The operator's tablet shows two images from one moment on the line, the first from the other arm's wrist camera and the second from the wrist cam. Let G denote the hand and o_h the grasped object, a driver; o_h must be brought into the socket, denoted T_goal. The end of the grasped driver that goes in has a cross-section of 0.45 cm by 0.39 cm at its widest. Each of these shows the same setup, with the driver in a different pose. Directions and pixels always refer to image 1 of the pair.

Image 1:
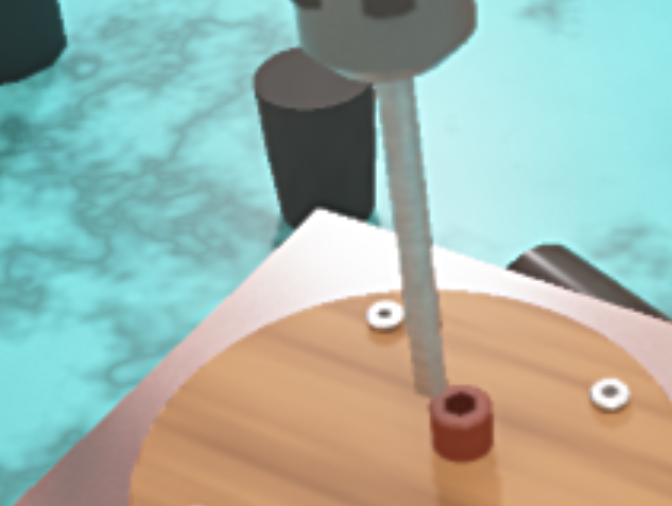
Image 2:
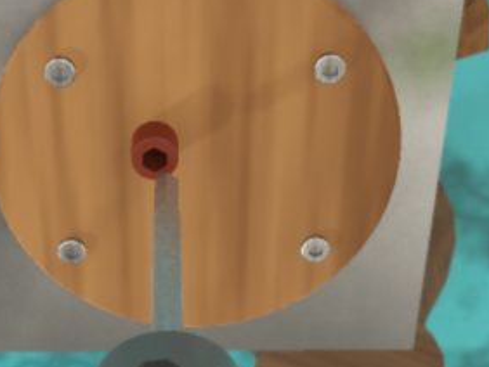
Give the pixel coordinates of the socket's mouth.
(460, 403)

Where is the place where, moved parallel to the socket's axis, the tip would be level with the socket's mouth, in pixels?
(432, 406)

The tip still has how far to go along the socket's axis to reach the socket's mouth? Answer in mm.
3.0 mm

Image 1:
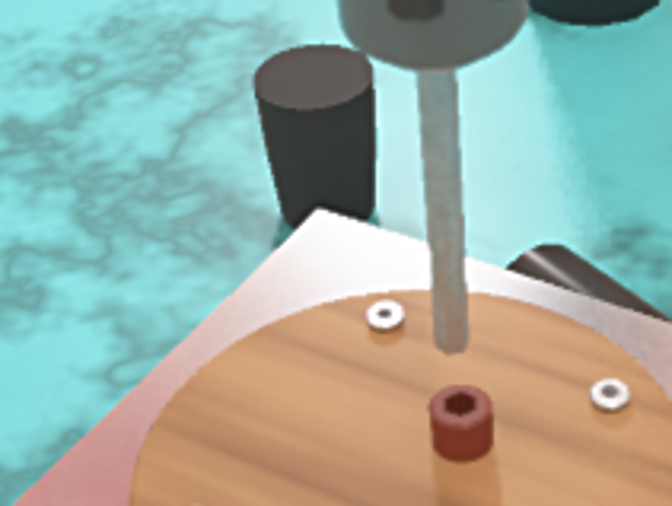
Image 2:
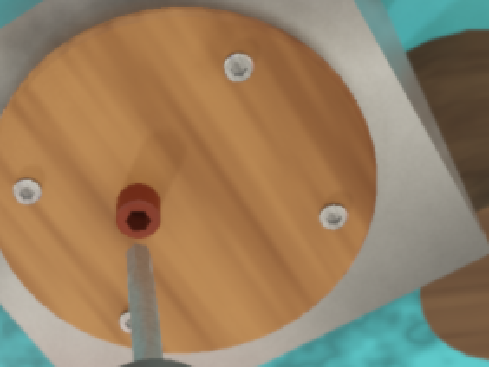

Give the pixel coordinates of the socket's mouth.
(460, 403)

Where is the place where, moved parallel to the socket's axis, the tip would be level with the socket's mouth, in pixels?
(455, 399)

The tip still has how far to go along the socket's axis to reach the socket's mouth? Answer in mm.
9.3 mm

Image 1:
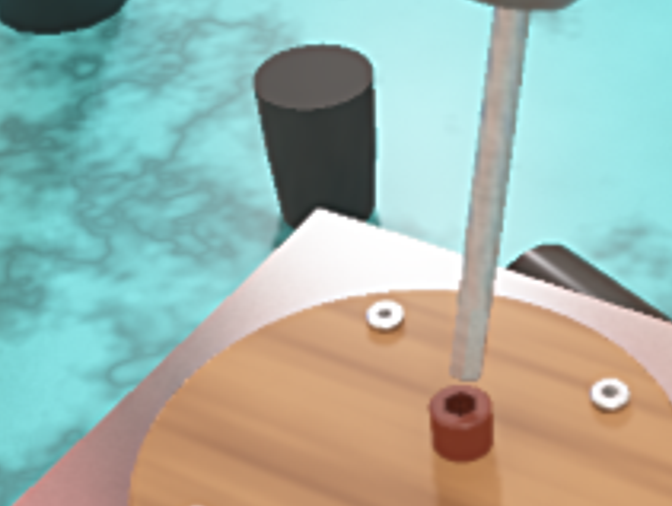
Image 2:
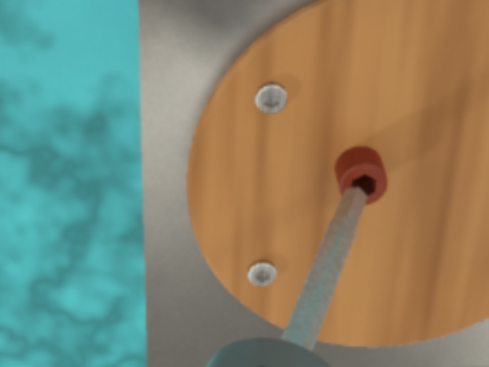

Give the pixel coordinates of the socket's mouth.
(460, 403)

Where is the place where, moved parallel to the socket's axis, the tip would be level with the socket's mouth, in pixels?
(466, 394)

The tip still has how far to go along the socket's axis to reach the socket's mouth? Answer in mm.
3.2 mm

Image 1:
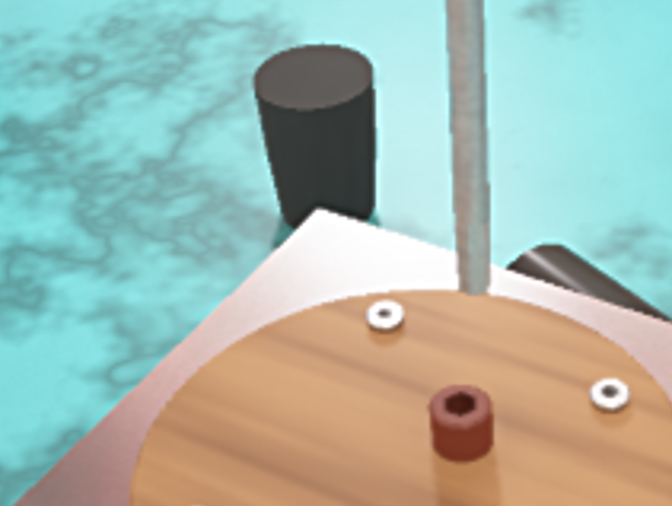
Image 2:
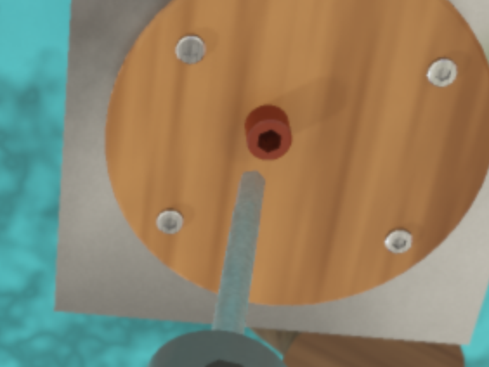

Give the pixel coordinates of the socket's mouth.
(460, 403)

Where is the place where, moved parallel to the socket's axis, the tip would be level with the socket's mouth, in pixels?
(479, 385)

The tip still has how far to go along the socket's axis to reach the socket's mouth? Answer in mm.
16.0 mm

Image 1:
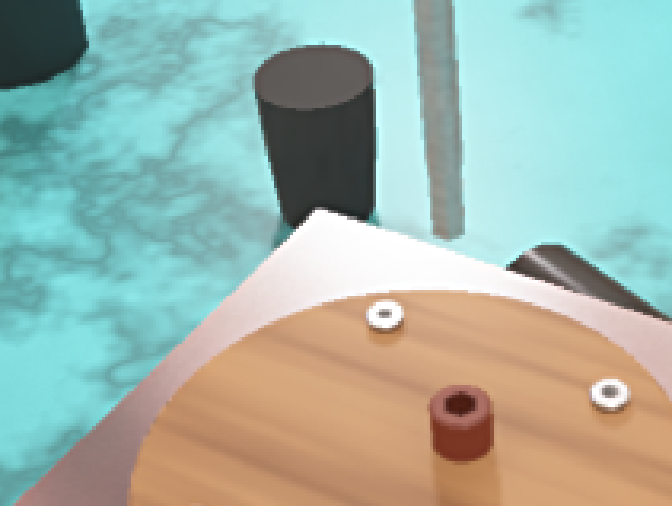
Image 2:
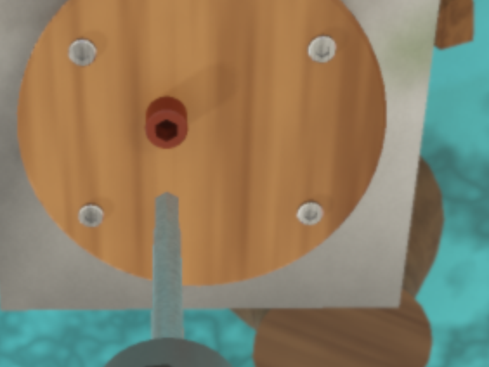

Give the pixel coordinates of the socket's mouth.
(460, 403)

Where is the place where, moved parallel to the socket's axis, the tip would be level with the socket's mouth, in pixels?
(460, 403)

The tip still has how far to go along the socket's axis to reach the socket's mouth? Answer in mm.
27.5 mm

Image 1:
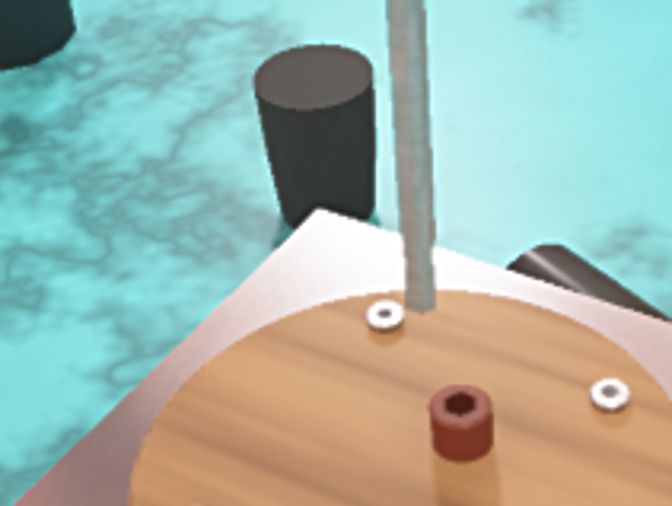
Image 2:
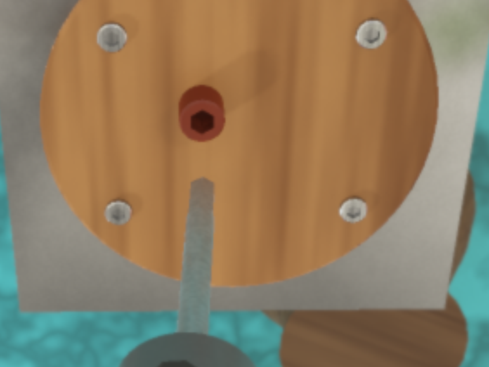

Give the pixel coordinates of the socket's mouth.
(460, 403)

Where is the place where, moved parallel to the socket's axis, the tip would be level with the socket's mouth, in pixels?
(428, 390)

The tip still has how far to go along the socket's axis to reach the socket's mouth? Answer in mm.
14.2 mm
